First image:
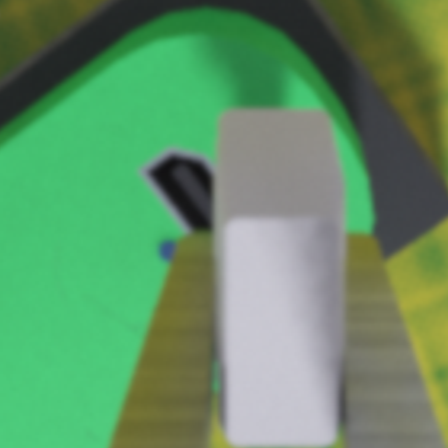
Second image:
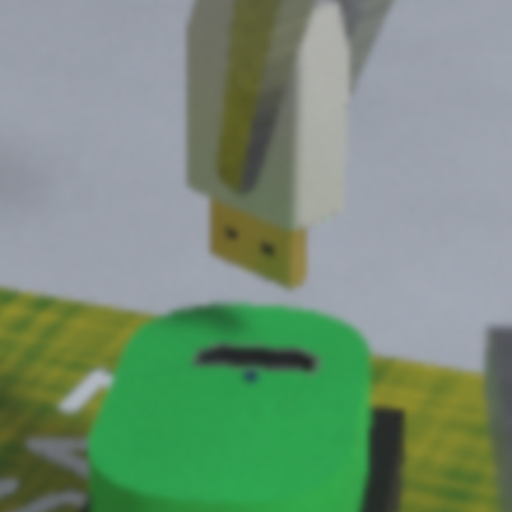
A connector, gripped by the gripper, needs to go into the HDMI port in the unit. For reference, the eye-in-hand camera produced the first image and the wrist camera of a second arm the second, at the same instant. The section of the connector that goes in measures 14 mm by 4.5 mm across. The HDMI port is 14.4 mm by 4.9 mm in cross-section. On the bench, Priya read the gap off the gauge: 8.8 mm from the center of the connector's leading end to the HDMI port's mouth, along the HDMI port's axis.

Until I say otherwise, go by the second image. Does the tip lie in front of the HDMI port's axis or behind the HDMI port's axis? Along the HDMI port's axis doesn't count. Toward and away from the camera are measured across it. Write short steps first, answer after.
The second image: tip at [261, 267], HDMI port at [257, 357]
The first image: tip at [272, 196], HDMI port at [214, 218]
Let g be the gap along the axis, d the offset away from the second image's camera, and s the offset to the right in the second image
s ≈ 0.6 mm
In the second image it looks 11.0 mm out along the axis: 0.88 g + 0.47 d = 11.0
In the first image it looks -2.5 mm out along the axis: 0.27 g - 0.76 d + 0.59 s = -2.5
Solving: g = 8.8 mm, d = 6.9 mm
Answer: Behind

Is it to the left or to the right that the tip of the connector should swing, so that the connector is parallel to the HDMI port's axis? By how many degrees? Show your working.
Tip at [261, 267]
10 mm back along its center line: [263, 192]
If it were straight, that would be at [261, 192]
The difference has a component of 1.9 px to the right
At about 8.26 px/mm, that's 1.9 / 8.26 = 0.2 mm
Its tail end leans asin(0.2 / 10) = 1° that way, so its tip points to the left
Answer: 1 degree right

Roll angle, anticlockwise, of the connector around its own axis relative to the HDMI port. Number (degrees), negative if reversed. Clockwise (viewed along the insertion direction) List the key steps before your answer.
Across its tip, its midline runs from [221, 250] to [303, 285]
Matched to the HDMI port, that would run from [205, 263] to [318, 272]
So it's rolled about 36° clockwise
Answer: -36

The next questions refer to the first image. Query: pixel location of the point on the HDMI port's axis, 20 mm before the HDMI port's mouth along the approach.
[205, 284]

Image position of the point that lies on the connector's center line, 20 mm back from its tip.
[277, 266]

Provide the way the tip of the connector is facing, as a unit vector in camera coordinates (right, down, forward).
[-0.01, -0.35, 0.94]

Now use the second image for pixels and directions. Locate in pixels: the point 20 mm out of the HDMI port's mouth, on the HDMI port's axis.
[256, 207]

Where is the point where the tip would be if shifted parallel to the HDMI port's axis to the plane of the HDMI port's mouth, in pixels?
[262, 331]

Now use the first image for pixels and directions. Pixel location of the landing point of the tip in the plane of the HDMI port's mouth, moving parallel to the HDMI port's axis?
[272, 171]
